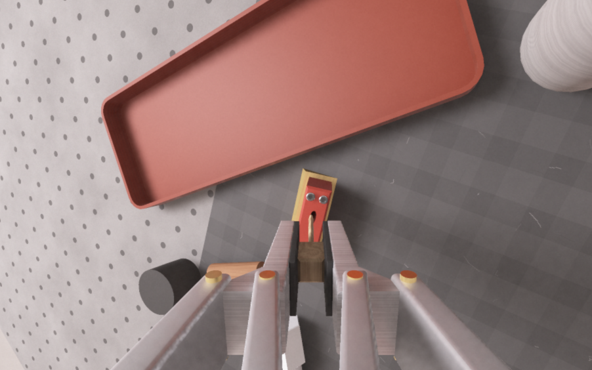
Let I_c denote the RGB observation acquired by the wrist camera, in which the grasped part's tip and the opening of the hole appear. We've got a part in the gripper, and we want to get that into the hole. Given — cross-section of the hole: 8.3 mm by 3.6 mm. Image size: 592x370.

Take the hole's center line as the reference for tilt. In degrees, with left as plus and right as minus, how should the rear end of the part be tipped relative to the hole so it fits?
+3°
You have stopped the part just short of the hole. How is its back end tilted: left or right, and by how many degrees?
Right, 3°
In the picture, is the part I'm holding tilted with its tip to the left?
Yes
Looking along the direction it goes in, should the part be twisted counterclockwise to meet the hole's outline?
No.
